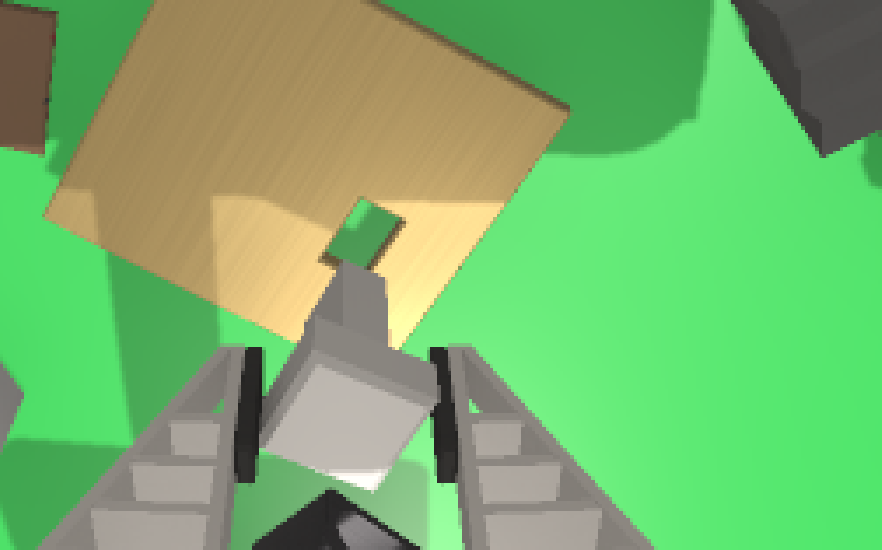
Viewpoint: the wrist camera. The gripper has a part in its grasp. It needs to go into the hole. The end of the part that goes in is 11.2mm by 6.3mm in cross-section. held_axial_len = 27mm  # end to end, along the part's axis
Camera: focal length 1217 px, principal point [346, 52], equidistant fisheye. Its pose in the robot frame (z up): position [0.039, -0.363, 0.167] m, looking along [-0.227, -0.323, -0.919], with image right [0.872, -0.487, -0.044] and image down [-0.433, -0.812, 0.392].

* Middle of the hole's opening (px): [362, 241]
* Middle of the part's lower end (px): [345, 301]
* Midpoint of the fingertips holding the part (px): [346, 364]
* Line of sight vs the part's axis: 33 deg
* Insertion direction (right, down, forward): [0.04, -0.39, 0.92]
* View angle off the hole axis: 32 deg
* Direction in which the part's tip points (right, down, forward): [0.00, -0.37, 0.93]
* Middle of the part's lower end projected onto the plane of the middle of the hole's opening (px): [352, 211]

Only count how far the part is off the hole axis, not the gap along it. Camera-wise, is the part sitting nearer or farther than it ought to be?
nearer

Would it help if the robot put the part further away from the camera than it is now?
Yes

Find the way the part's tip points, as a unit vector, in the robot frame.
[-0.05, 0.00, -1.00]

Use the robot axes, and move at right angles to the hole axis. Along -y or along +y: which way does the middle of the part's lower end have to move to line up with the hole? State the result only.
-y

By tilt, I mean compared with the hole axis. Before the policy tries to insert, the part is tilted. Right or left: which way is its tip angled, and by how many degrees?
Left, 2 degrees

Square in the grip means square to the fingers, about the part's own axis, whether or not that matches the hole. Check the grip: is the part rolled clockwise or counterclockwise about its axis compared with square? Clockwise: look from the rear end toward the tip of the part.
Clockwise

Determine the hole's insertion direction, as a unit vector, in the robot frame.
[0.00, 0.00, -1.00]

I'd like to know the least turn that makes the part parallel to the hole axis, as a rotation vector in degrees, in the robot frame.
[0, -3, 0]
